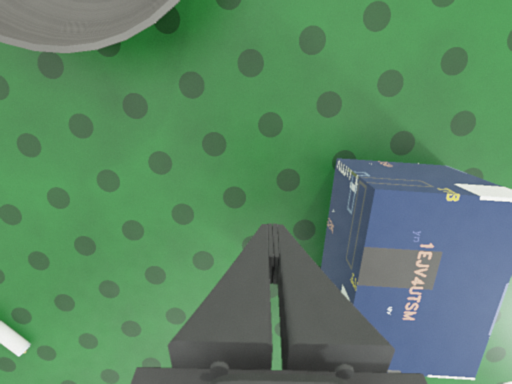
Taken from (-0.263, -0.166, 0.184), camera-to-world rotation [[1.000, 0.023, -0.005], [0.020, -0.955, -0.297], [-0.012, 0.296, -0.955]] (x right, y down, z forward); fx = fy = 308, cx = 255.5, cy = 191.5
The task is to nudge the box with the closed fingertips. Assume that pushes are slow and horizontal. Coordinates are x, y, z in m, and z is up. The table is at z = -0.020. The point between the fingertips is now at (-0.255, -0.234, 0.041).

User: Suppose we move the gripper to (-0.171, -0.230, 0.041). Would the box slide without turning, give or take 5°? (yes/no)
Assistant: no
